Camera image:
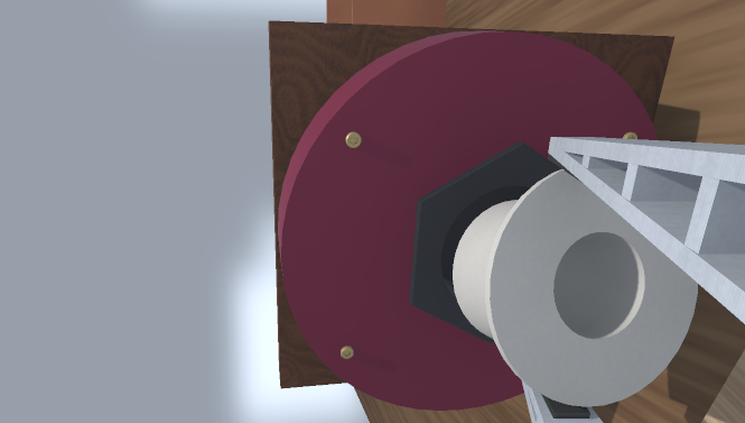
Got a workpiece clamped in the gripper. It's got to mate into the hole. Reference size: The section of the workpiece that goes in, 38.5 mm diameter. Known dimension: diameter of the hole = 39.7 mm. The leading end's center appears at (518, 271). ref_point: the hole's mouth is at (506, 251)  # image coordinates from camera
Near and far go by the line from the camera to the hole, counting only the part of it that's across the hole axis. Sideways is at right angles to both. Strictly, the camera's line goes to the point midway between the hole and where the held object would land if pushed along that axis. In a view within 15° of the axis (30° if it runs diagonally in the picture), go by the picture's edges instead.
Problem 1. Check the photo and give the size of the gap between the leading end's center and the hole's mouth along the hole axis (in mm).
12.5 mm
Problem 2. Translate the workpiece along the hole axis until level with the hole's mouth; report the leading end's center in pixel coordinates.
(498, 253)
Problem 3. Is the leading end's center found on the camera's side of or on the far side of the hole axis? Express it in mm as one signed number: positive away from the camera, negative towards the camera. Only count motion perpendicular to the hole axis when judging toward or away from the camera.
-1.6
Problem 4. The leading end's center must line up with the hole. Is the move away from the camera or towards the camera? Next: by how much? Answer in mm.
Away, 1.6 mm
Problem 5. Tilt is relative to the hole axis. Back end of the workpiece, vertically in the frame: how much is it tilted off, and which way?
17°, up
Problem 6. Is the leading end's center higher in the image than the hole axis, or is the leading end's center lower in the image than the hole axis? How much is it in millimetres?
Lower, 1.8 mm
